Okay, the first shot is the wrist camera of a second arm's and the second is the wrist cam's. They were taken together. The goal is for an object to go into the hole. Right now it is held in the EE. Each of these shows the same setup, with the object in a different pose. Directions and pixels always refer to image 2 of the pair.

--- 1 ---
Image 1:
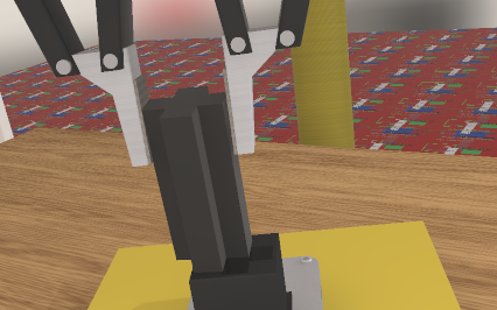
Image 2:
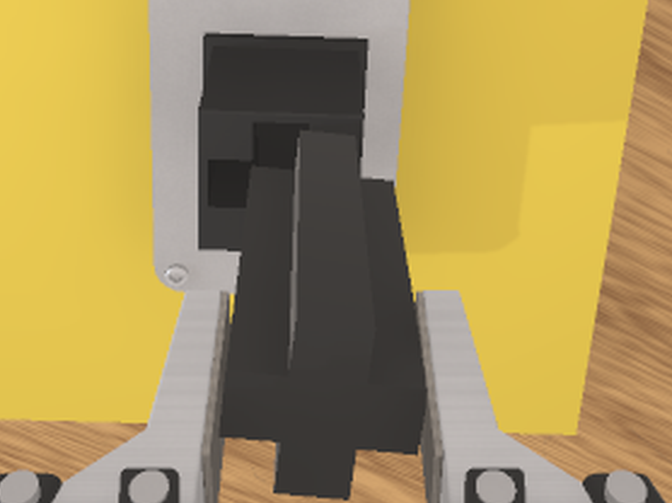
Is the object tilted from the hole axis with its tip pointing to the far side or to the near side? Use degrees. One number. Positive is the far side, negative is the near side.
5.1
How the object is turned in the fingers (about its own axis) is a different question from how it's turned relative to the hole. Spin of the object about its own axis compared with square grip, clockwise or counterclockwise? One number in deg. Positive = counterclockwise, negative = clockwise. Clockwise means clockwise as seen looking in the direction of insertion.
-6.8
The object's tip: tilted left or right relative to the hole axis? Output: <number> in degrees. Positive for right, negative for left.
-0.2
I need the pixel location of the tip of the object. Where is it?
(319, 197)

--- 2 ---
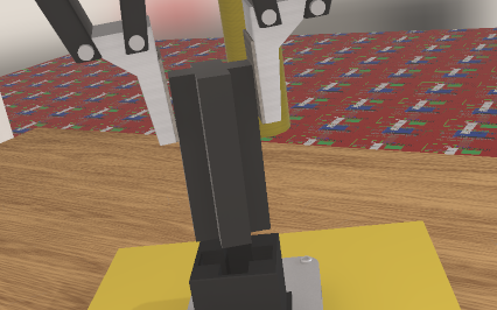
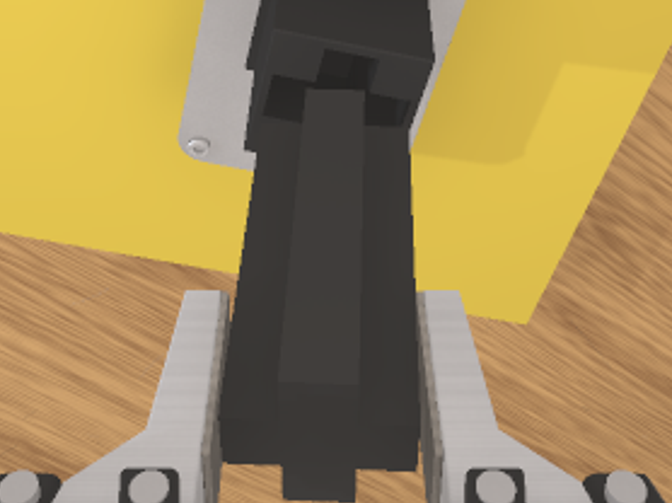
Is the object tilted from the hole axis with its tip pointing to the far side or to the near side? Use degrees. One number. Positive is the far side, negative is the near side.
-0.2
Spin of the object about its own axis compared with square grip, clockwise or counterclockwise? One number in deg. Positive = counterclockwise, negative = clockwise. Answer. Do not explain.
0.1
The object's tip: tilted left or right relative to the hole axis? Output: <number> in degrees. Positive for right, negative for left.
1.2
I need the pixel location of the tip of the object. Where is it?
(334, 146)

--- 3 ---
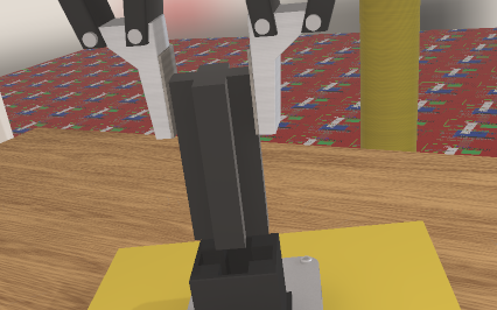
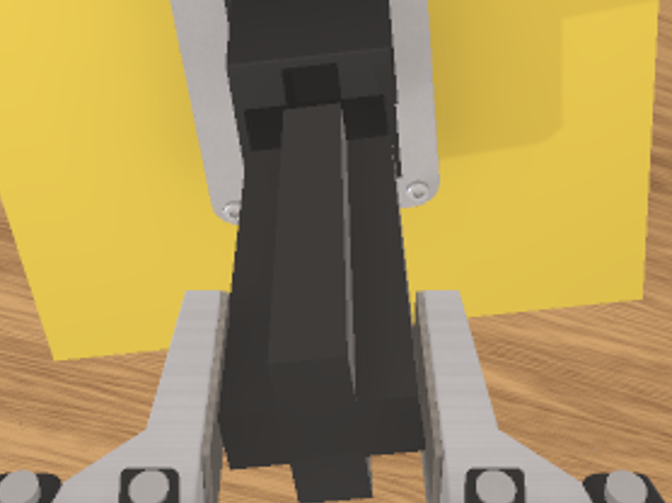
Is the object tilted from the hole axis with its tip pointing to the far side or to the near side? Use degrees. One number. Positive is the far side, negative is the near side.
2.0
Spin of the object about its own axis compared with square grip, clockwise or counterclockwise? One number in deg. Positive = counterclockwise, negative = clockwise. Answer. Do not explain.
8.0
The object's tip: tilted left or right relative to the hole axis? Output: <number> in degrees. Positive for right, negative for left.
1.9
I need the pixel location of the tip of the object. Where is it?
(322, 166)

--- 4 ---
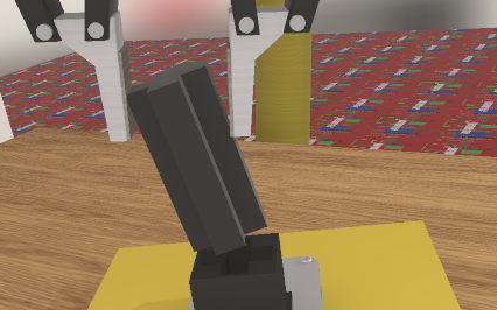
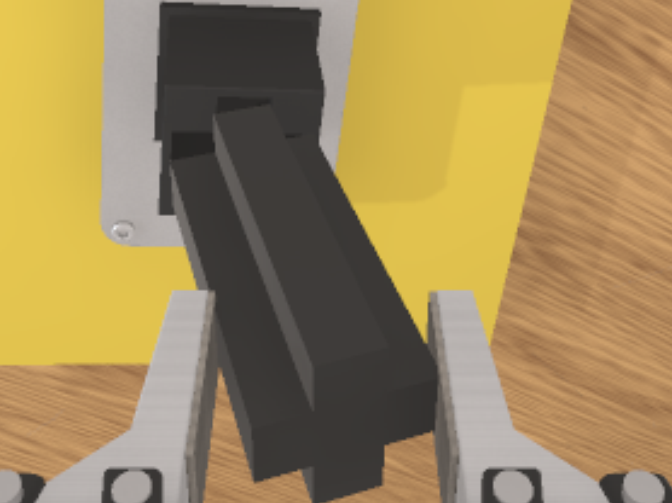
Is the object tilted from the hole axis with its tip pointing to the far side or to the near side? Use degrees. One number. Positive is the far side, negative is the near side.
-0.8
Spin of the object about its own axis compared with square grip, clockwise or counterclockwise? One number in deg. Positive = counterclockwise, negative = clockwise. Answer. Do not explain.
-0.2
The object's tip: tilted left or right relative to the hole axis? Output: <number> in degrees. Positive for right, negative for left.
-11.9
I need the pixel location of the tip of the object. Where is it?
(243, 170)

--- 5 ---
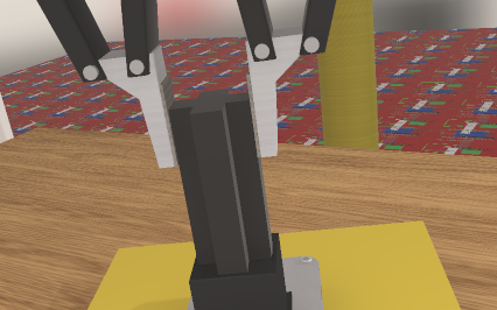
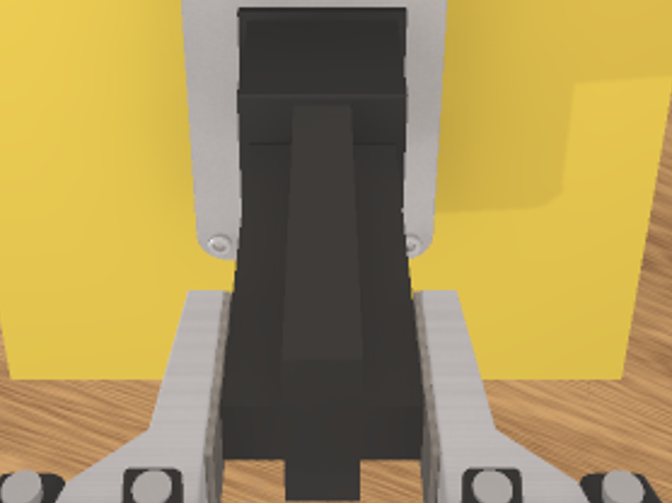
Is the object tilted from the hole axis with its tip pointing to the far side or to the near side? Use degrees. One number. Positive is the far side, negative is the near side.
0.0
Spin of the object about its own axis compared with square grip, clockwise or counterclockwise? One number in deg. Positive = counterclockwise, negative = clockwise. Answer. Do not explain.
0.0
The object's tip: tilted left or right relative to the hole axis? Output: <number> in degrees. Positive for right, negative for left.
0.0
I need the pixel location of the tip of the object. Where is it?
(322, 166)

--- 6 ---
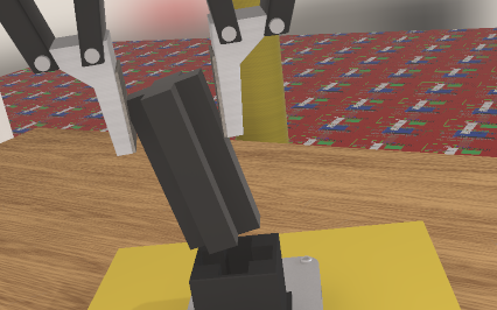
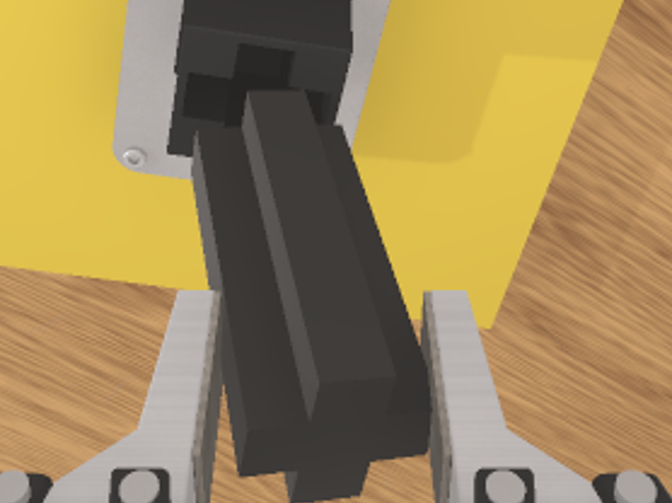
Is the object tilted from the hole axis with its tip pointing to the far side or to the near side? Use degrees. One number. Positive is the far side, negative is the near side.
-1.2
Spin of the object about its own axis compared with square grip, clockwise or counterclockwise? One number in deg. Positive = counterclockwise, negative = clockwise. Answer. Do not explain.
-9.1
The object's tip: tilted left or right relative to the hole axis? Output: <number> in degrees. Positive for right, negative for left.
-12.7
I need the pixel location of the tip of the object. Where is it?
(266, 148)
